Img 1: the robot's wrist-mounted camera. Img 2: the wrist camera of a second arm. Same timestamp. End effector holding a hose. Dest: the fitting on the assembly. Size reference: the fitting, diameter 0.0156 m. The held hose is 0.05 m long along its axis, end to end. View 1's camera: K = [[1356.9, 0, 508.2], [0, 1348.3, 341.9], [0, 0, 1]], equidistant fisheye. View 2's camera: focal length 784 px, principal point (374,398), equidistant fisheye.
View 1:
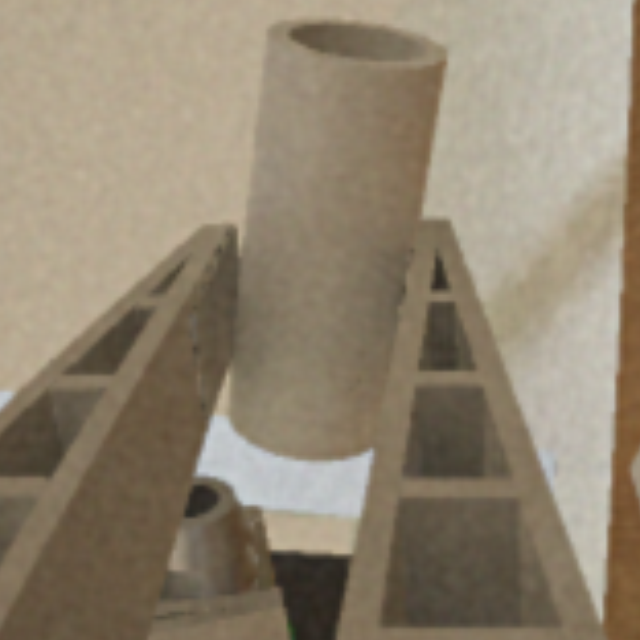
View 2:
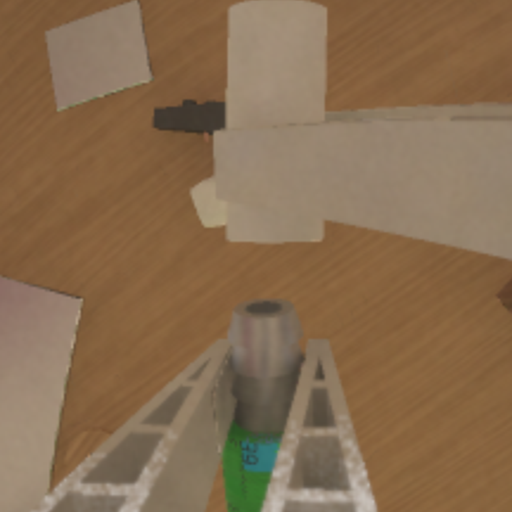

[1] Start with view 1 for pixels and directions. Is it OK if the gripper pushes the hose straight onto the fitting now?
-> Not yet. Swing the hose's back end 11° to the left, pivoting on its leading end. Move the hose 16.5 mm to the left. Then push it straight on.
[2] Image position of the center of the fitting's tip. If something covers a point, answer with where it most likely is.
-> (190,500)
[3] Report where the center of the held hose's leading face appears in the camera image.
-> (307,420)
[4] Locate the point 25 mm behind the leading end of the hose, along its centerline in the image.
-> (329,241)
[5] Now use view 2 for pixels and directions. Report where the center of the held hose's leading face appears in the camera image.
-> (274,239)
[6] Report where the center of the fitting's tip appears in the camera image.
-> (263,307)
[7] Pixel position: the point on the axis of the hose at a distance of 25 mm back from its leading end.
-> (275,123)
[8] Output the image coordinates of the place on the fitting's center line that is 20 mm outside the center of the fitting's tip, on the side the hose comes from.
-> (259,209)
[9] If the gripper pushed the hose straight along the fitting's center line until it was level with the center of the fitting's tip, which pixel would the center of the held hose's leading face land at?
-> (276,282)
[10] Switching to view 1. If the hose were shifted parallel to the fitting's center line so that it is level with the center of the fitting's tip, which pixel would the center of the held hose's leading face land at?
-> (313,482)
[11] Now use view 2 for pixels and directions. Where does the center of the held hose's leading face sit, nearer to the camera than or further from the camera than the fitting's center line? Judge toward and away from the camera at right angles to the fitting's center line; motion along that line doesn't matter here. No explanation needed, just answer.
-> further
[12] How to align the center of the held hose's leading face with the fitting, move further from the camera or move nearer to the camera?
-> nearer
